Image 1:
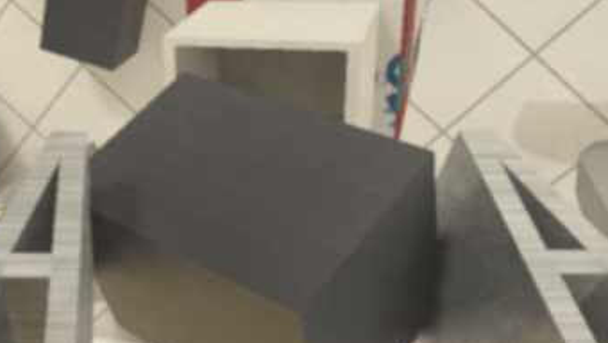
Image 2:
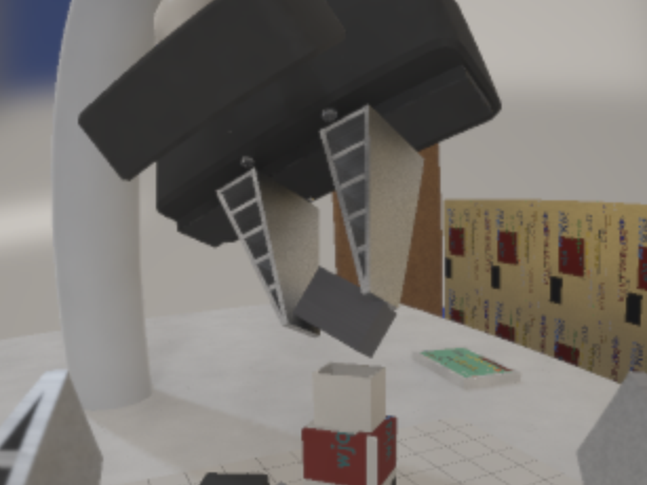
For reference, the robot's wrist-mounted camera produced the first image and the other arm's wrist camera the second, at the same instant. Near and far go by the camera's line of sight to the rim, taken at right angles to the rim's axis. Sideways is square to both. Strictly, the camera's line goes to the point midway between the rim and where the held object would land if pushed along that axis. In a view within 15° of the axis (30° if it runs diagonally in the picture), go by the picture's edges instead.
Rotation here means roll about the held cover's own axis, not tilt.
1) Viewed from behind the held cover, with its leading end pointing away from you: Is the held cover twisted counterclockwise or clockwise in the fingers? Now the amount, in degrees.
21° counterclockwise

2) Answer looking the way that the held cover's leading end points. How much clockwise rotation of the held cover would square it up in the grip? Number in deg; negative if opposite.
21
